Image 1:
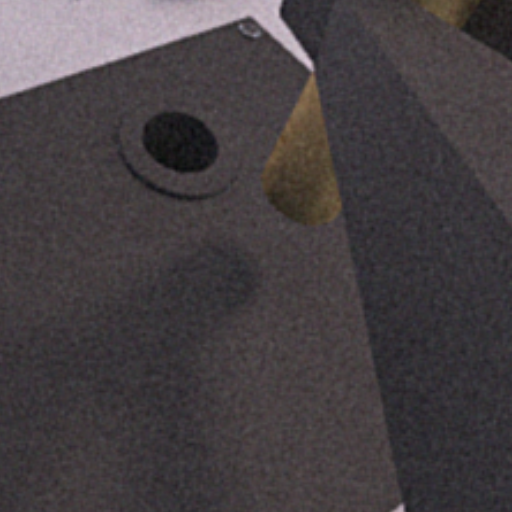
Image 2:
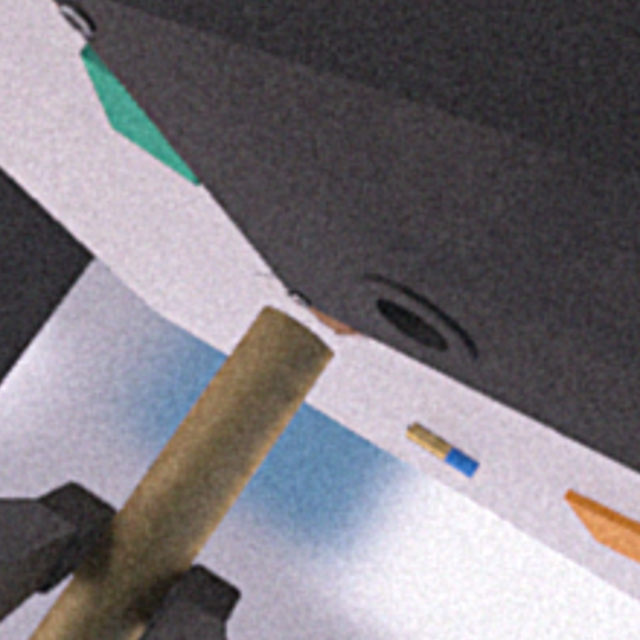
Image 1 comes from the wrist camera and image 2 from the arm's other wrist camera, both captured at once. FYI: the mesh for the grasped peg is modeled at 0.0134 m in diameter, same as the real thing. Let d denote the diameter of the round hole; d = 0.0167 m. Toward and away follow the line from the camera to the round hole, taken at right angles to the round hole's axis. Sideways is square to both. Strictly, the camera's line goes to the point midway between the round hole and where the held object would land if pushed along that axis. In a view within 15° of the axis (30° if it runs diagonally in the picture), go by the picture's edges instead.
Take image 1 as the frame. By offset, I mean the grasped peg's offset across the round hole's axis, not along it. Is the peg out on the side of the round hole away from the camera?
No
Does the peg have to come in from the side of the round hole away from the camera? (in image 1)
No
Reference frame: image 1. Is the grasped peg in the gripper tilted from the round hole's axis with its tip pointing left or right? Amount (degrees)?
1° left
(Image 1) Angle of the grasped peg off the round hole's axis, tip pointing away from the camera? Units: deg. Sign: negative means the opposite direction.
2
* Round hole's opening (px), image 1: x=180, y=141
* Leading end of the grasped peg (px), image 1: x=300, y=190
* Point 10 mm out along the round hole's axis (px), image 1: x=190, y=110
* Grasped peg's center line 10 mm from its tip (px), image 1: x=320, y=155
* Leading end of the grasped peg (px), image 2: x=298, y=331
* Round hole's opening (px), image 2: x=411, y=325
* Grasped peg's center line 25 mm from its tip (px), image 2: x=206, y=465
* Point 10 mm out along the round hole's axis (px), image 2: x=382, y=369
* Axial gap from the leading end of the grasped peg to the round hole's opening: 17.2 mm
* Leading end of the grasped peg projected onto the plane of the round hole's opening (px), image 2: x=359, y=243
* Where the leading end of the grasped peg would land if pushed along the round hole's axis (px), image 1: x=271, y=244
